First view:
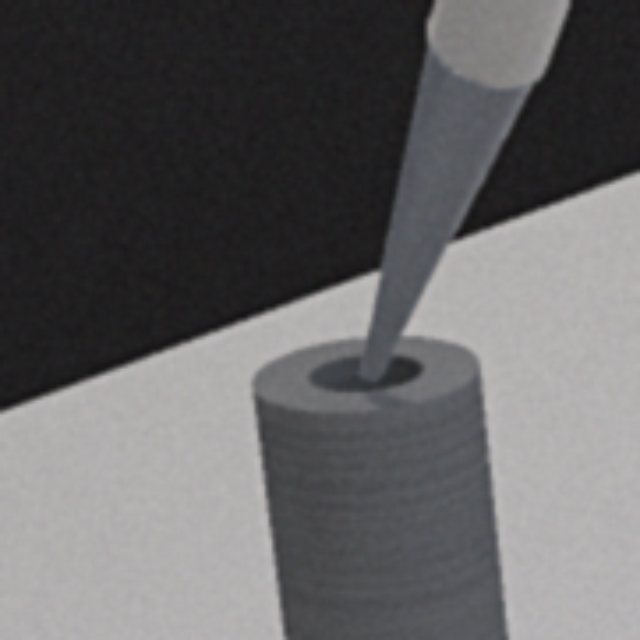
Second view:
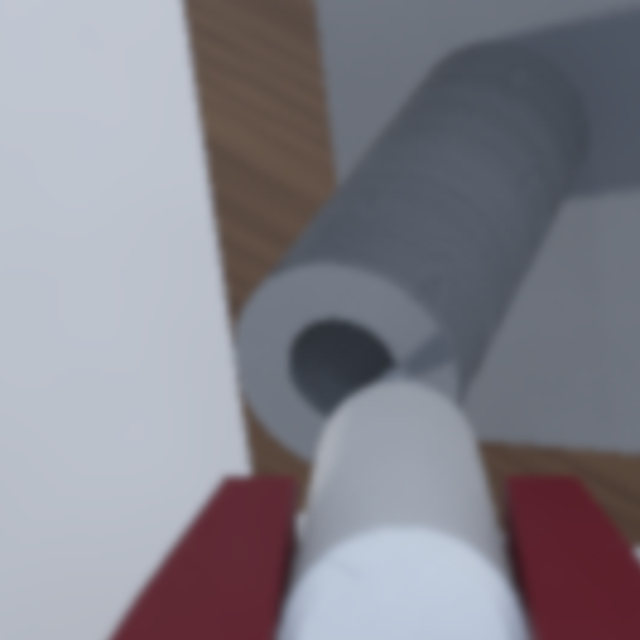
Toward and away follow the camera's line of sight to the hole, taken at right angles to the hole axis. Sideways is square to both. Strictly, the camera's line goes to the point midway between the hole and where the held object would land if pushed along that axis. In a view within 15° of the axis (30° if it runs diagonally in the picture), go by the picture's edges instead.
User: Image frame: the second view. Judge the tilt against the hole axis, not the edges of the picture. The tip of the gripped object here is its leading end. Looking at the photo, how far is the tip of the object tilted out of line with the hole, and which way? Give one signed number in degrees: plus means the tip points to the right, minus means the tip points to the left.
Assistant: -4°
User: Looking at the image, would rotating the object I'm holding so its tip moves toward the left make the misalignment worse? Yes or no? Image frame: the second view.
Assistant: Yes
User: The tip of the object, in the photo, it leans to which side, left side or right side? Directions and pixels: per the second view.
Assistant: left
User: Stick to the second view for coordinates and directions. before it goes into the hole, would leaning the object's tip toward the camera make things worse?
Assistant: no
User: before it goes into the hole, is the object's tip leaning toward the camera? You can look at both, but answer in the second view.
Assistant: no
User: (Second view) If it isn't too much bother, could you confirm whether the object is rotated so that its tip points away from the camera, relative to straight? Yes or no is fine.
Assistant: Yes
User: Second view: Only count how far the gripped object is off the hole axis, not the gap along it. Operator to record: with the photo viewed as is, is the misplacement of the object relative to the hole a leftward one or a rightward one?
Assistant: Rightward
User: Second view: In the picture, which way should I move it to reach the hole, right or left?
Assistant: left
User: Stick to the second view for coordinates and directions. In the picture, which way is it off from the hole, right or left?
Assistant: right
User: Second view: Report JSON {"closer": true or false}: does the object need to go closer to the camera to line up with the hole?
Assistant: {"closer": false}
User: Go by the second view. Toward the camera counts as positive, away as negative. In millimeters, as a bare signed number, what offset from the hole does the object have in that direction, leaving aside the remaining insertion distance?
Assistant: 4.5
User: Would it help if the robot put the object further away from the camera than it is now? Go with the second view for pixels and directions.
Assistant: Yes
